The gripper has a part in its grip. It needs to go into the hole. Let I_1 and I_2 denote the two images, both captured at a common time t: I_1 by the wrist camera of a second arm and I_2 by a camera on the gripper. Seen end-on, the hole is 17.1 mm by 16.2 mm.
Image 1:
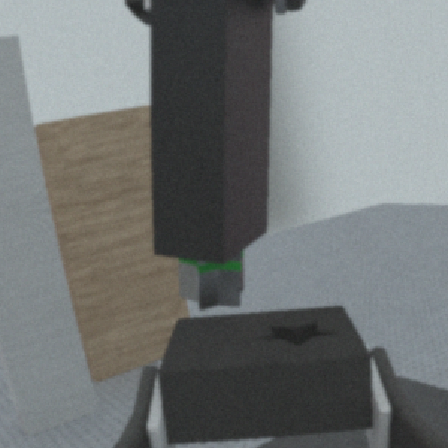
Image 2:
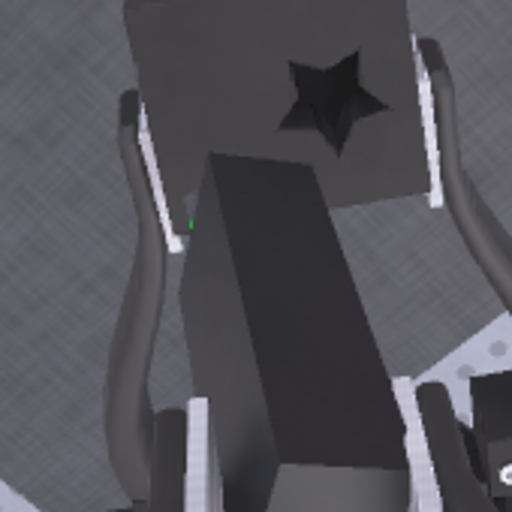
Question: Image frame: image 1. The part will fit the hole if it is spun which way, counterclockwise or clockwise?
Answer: counterclockwise

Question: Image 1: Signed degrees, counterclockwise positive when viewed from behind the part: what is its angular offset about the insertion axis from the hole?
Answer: -22
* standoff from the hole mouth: 10.6 mm
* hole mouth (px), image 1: (295, 332)

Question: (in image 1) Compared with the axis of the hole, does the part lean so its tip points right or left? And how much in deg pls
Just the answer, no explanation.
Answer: left, 5 degrees

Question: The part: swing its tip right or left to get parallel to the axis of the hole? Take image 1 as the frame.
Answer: right
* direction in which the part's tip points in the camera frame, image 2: [-0.19, -0.55, 0.81]
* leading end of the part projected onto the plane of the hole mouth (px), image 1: (218, 348)

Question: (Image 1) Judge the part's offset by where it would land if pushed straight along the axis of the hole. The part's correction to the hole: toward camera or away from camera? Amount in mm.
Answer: Away from camera, 6.5 mm.
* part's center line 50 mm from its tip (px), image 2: (287, 405)
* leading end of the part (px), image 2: (232, 187)
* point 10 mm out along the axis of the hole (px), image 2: (336, 124)
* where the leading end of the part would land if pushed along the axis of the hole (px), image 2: (232, 160)

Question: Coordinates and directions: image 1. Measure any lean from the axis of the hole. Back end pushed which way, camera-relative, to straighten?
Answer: Away from the camera.
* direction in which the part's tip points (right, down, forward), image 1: [-0.02, 0.93, 0.38]

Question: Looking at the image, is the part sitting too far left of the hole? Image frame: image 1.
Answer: Yes

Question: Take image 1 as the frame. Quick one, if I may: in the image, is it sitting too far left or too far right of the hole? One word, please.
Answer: left
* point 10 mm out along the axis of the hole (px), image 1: (292, 287)
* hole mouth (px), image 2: (331, 101)
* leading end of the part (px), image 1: (214, 298)
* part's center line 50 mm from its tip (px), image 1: (214, 46)
